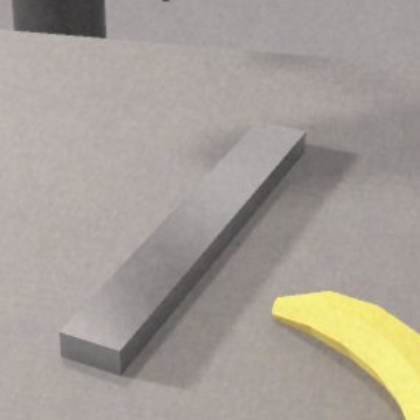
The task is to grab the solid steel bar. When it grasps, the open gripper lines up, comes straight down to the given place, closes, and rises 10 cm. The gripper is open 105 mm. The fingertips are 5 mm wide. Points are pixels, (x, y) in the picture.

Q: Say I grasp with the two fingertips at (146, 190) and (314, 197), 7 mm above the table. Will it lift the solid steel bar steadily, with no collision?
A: No.
